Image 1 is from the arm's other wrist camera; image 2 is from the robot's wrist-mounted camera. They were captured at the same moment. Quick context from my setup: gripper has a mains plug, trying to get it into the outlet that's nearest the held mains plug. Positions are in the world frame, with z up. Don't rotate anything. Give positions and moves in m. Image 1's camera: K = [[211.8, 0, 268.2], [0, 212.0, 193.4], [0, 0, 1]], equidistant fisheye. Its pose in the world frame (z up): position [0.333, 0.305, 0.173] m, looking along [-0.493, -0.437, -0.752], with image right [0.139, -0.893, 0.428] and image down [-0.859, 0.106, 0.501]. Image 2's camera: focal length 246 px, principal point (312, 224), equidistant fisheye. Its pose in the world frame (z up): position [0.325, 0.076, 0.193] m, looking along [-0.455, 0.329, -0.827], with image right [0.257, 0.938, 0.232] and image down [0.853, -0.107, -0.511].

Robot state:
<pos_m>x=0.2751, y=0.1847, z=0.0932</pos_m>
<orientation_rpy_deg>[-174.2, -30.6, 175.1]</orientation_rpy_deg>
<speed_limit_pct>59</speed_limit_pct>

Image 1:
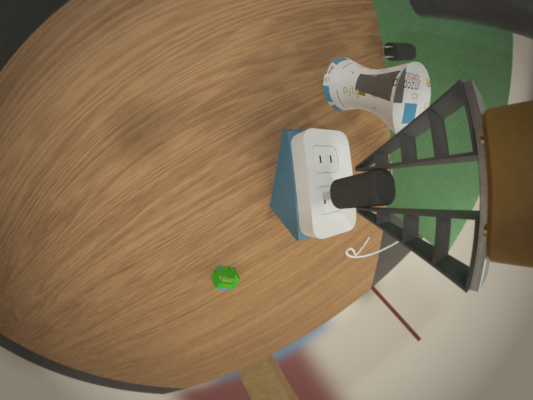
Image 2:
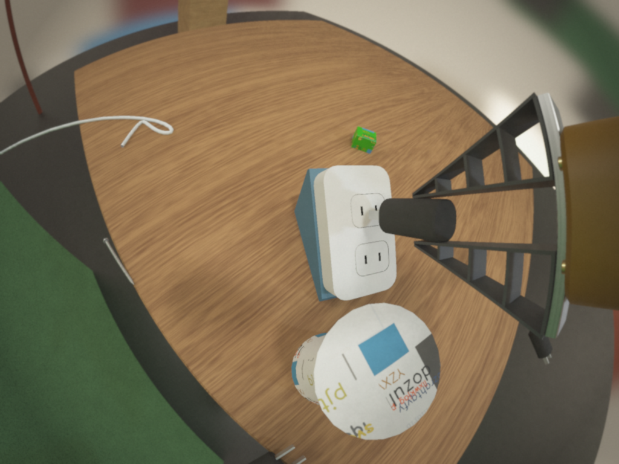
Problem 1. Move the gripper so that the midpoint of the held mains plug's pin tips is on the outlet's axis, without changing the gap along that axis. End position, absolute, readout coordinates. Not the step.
x=0.2720, y=0.1811, z=0.0951
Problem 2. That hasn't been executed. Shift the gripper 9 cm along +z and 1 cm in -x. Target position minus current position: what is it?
x=-0.0100, y=0.0000, z=0.0900
